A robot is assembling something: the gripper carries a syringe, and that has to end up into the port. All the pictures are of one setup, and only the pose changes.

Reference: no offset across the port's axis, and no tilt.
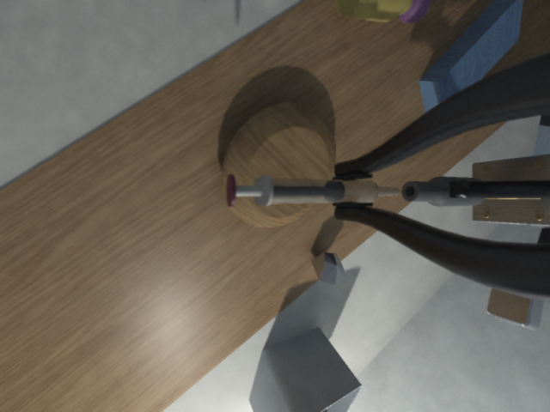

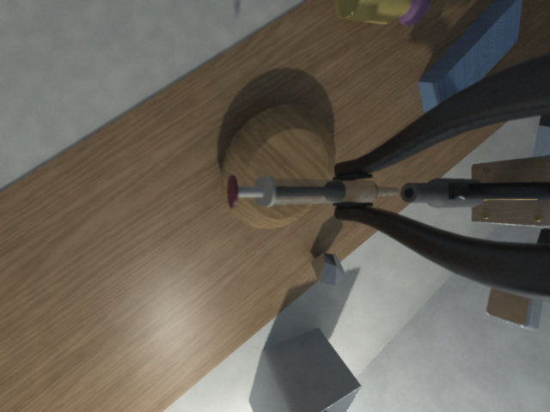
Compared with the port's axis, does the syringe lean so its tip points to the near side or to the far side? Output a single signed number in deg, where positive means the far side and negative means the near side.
2
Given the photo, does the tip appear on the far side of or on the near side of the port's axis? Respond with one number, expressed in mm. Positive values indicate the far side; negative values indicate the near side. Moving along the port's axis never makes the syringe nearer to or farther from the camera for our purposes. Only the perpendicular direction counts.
0.7

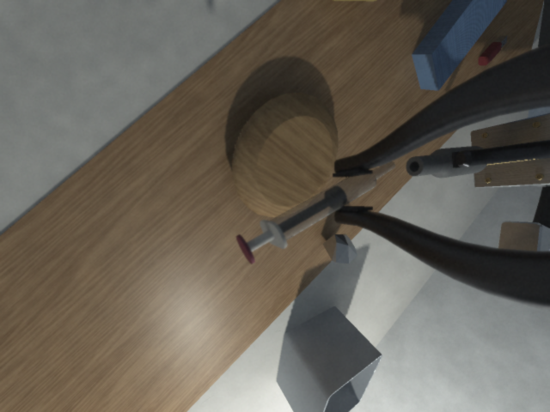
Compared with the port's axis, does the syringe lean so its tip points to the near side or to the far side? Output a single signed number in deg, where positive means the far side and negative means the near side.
1
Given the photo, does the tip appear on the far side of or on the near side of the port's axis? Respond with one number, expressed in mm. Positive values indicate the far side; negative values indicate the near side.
-2.5
